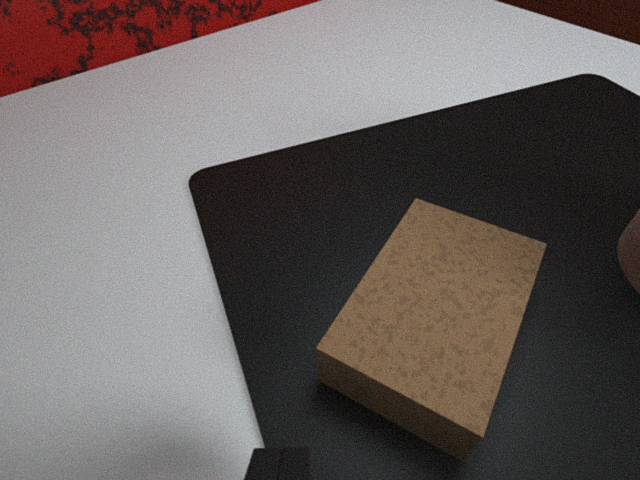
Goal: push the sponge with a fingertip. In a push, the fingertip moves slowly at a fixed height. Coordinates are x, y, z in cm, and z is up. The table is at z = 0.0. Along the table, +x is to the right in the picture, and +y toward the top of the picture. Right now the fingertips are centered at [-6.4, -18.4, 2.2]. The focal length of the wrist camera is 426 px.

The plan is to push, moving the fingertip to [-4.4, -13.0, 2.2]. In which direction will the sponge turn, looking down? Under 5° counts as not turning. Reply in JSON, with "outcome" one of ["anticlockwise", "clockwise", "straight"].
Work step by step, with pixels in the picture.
The push goes from [282, 476] to [341, 330].
In the picture, it goes mostly up.
The center of mass is at [436, 309]. Projected to the push's height, it's at [439, 298].
The push's line passes left of the center of mass.
Pushing up, left of the center of mass, turns it clockwise.
Answer: {"outcome": "clockwise"}
